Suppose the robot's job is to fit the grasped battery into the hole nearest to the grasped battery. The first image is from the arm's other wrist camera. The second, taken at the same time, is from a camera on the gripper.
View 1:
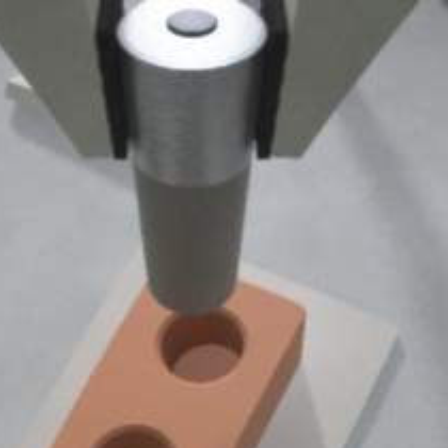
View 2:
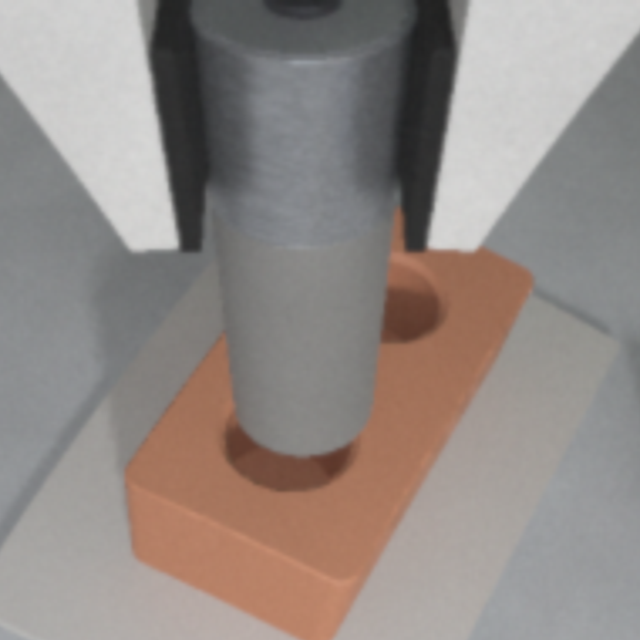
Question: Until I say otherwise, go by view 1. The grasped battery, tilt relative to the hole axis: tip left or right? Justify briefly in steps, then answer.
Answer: Tip at (191, 278)
50 mm back along its center line: (191, 105)
If it were straight, that would be at (151, 107)
The difference has a component of 39.4 px right
At about 7.22 px/mm, that's 39.4 / 7.22 = 5.5 mm
Its top leans asin(5.5 / 50) = 6° that way, so its tip points left
Answer: Left
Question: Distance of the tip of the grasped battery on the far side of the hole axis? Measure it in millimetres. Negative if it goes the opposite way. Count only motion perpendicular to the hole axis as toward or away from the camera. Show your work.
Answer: View 1: tip at (191, 278), hole at (201, 343)
View 2: tip at (303, 401), hole at (289, 432)
Let g be the gap along the axis, d the offset away from view 1's camera, and s the offset to the right in view 1
s ≈ 1.1 mm
In view 1 it looks 14.0 mm out along the axis: 0.45 g + 0.89 d - 0.01 s = 14.0
In view 2 it looks 4.6 mm out along the axis: 0.54 g - 0.79 d - 0.27 s = 4.6
Solving: g = 18.5 mm, d = 6.4 mm
Answer: 6.4
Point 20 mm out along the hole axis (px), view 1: (191, 301)
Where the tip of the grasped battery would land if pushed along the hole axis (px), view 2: (289, 467)
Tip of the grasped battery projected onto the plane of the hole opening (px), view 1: (200, 319)
